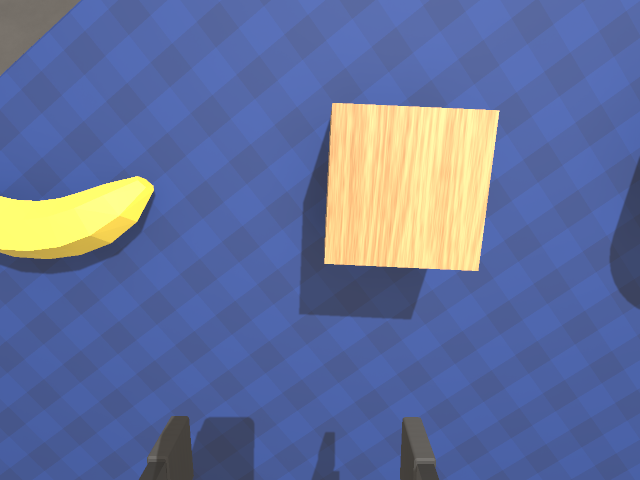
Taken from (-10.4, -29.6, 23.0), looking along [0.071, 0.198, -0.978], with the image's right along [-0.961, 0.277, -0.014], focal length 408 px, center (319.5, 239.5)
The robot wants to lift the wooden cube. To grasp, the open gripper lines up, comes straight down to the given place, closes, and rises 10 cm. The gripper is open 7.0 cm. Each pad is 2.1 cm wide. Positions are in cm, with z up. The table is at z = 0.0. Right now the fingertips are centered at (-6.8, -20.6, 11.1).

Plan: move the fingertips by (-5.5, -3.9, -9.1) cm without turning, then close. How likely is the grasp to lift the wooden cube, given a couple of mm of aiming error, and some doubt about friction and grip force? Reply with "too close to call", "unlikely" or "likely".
likely

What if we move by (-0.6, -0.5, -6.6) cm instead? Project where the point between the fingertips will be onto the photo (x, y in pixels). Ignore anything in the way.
(314, 340)

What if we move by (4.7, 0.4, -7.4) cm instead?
(223, 374)

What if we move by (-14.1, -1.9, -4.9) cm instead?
(612, 248)

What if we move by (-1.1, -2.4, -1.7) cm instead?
(309, 352)
